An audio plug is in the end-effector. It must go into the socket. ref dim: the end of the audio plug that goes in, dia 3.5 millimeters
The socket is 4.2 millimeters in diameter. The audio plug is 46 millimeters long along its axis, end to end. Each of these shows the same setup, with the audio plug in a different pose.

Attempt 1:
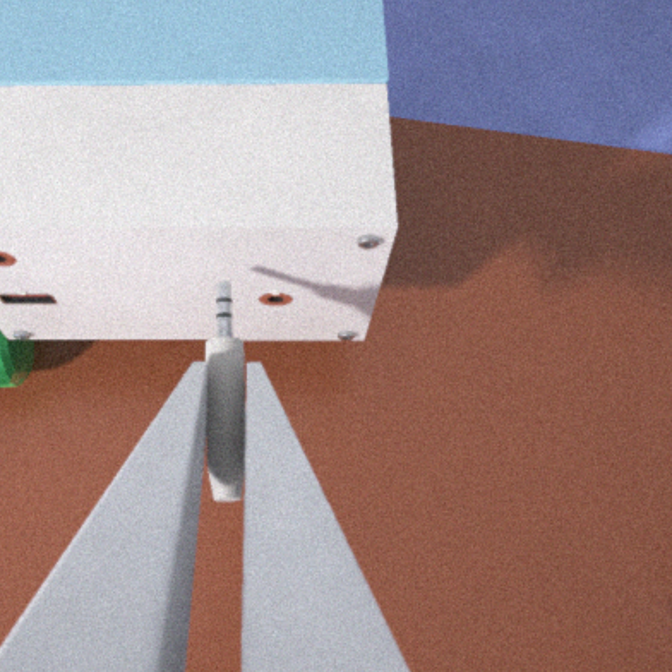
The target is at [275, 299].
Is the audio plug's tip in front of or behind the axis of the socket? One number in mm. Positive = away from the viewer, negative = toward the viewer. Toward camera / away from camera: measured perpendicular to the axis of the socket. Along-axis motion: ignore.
-23.6
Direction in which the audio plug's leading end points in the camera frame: [-0.04, -0.90, 0.42]

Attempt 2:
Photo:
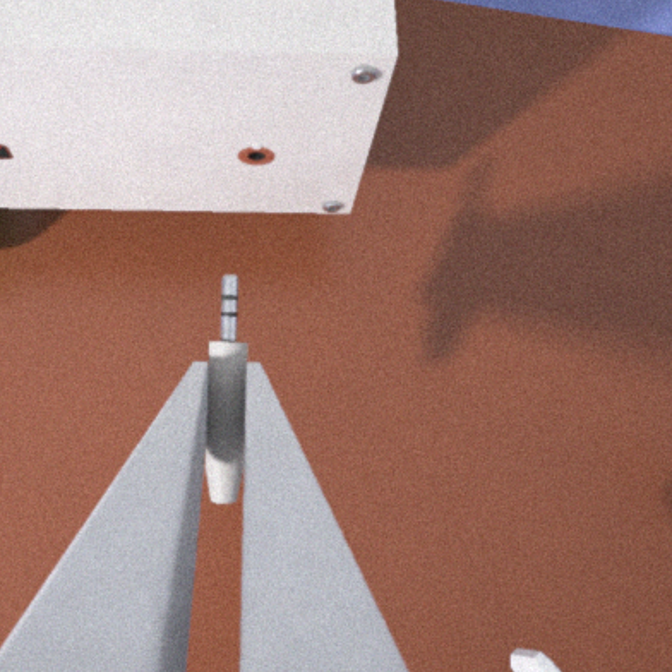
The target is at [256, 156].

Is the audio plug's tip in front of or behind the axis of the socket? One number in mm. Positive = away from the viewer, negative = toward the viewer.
-2.3
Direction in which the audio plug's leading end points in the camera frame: [0.03, -0.99, 0.10]

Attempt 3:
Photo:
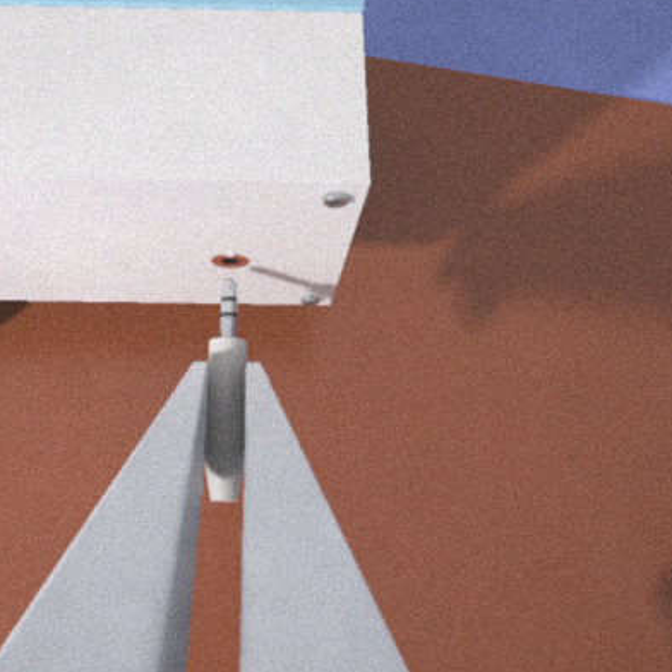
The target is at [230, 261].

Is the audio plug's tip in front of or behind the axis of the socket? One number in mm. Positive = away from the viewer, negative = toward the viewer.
0.0
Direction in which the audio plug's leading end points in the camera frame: [0.01, -0.93, 0.37]

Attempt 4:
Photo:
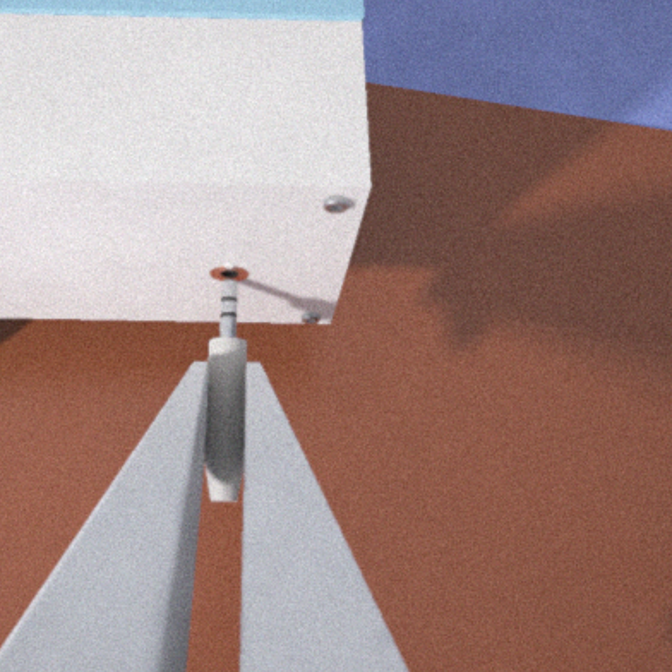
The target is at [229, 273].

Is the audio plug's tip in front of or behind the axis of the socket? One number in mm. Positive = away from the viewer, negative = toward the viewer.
1.3
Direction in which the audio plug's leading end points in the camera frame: [0.01, -0.93, 0.37]

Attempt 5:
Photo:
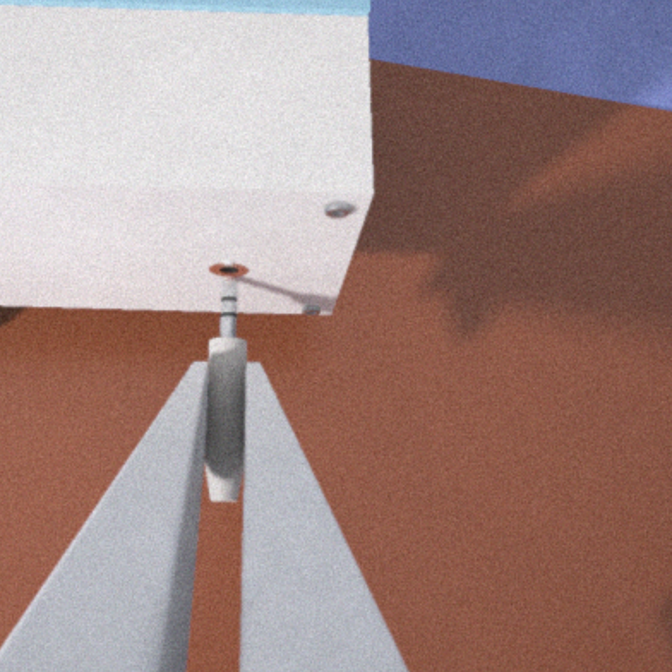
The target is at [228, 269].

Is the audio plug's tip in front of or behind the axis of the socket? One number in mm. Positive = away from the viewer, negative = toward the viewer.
3.7
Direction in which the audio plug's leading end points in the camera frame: [0.01, -0.93, 0.37]

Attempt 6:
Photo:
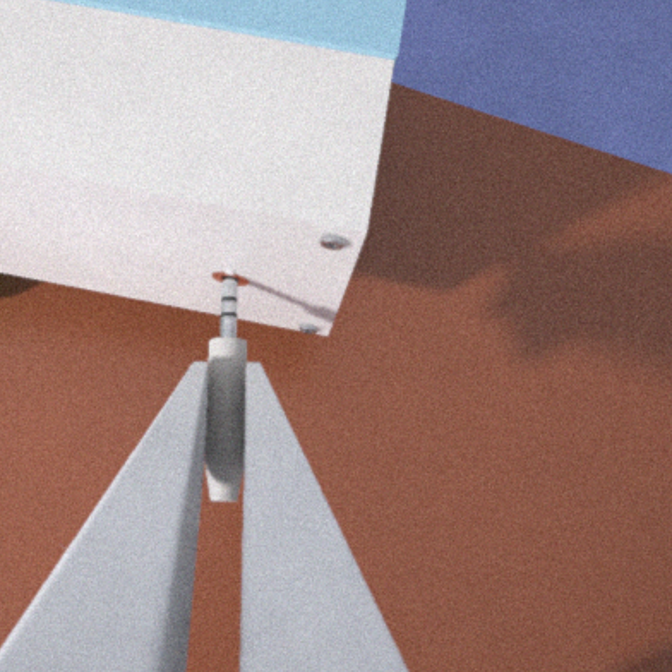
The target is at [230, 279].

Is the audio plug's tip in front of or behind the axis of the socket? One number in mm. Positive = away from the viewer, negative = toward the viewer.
-3.4
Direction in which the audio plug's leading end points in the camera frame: [0.01, -0.93, 0.37]

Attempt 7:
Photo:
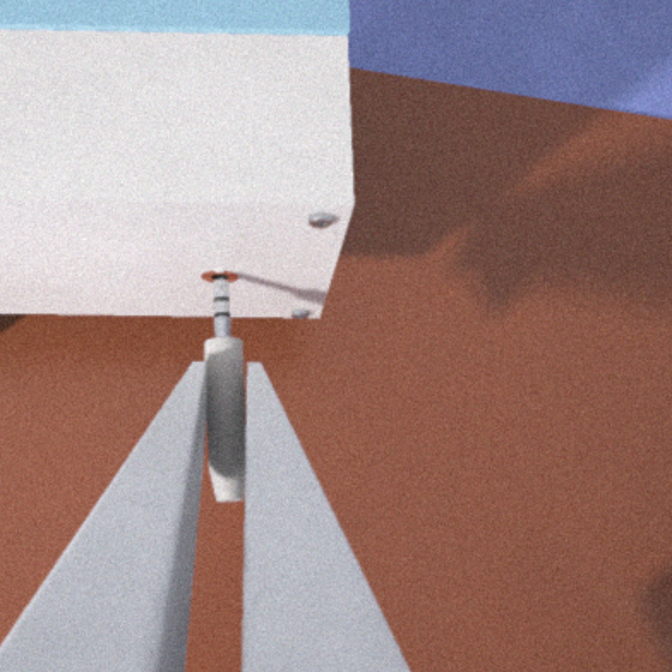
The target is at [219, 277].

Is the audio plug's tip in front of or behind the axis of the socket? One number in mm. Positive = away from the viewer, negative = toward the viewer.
-4.2
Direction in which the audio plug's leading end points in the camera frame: [-0.06, -0.93, 0.37]
